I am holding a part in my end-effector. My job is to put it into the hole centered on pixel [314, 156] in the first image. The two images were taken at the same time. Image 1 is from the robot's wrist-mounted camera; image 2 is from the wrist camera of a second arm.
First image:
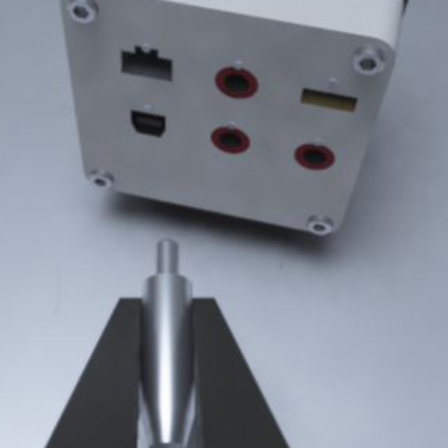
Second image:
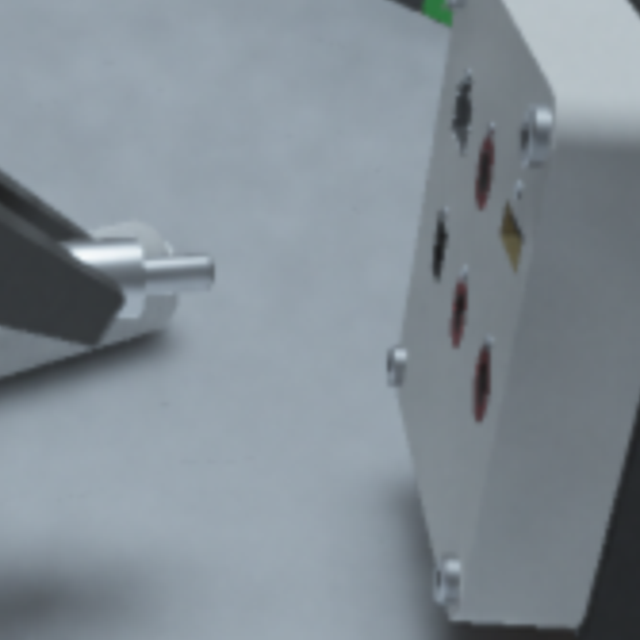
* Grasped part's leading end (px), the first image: [167, 243]
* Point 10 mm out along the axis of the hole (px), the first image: [307, 188]
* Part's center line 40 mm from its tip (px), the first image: [167, 409]
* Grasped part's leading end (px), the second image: [210, 271]
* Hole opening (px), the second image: [482, 383]
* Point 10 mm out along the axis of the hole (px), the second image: [403, 379]
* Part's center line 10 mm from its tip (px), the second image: [142, 276]
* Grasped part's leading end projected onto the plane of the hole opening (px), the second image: [452, 284]
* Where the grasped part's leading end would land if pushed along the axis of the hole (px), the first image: [200, 132]

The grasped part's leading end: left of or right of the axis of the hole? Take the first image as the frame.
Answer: Left

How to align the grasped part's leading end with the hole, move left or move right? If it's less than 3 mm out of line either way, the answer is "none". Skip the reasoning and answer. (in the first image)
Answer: Right

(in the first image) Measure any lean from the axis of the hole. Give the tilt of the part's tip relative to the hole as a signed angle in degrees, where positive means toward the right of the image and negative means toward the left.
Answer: -14°

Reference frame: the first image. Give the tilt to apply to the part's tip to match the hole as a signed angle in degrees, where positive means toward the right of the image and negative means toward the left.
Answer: +14°
